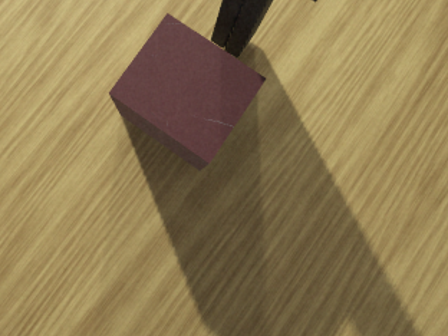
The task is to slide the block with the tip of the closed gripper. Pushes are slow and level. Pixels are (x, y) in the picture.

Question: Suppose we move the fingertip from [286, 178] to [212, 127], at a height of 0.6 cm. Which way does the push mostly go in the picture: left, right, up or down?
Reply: left

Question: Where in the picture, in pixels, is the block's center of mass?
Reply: [185, 99]

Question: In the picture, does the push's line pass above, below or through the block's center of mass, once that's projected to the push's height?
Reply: Through it

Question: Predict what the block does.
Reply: It slides along with almost no turn.
